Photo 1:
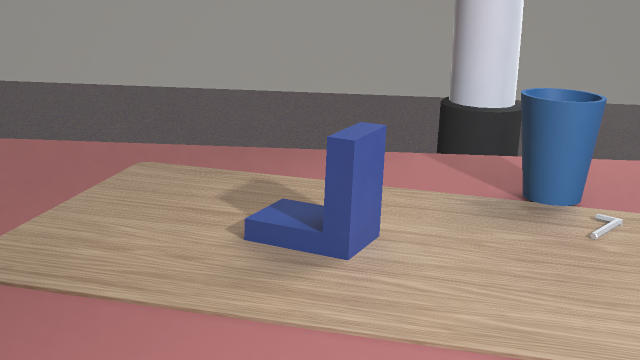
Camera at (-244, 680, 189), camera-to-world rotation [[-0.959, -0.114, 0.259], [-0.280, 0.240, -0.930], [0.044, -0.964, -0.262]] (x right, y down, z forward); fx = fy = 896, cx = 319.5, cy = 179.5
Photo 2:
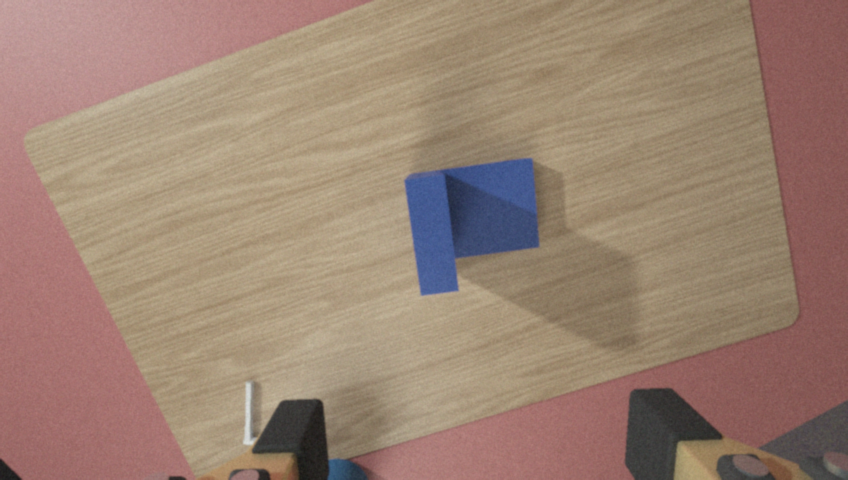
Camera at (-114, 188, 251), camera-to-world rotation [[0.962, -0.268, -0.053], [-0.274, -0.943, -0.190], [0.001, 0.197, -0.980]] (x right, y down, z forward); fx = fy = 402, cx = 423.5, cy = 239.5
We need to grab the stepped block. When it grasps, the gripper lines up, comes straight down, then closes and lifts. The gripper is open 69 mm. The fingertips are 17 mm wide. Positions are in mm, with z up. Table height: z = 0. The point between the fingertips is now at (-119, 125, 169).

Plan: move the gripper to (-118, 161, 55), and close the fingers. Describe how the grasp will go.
It's held firmly, and lifts cleanly.

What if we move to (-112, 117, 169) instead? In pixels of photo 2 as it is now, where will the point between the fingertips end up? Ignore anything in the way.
(514, 453)

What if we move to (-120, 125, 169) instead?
(475, 432)

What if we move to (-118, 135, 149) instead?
(461, 349)
